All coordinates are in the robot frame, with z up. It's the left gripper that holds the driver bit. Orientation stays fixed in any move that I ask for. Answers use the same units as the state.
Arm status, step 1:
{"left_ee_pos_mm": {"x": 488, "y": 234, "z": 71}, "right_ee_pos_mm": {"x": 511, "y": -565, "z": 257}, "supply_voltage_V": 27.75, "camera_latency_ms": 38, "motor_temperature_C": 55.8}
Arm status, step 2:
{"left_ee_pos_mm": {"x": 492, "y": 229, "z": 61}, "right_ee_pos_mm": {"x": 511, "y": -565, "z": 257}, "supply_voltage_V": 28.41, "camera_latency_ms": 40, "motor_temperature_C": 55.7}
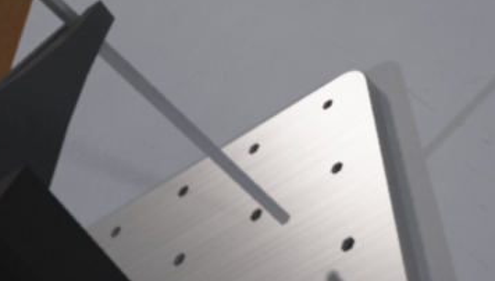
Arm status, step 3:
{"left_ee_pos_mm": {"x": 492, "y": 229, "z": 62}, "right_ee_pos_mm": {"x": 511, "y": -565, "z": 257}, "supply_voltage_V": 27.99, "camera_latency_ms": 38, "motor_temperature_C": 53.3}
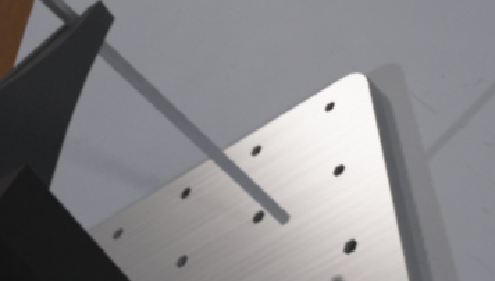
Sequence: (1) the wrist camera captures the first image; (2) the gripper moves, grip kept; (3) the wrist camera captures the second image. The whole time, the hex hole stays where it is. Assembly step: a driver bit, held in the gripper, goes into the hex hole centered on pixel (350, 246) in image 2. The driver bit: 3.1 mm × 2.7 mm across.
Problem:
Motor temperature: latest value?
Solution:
53.3 C
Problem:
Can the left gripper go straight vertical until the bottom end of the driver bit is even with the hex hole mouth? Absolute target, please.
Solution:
{"x": 492, "y": 229, "z": 51}
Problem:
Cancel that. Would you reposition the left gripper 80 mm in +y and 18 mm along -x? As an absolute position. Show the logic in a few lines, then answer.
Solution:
Now at {"x": 492, "y": 229, "z": 62}
Move by {"x": -18, "y": 80, "z": 0}
x: 492 - 18 = 474
y: 229 + 80 = 309
z: 62 + 0 = 62
Answer: {"x": 474, "y": 309, "z": 62}
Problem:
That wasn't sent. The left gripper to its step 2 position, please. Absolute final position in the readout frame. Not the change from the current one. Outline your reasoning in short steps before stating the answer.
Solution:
Now at {"x": 492, "y": 229, "z": 62}
Move by {"x": 0, "y": 0, "z": -1}
x: 492 + 0 = 492
y: 229 + 0 = 229
z: 62 - 1 = 61
Answer: {"x": 492, "y": 229, "z": 61}
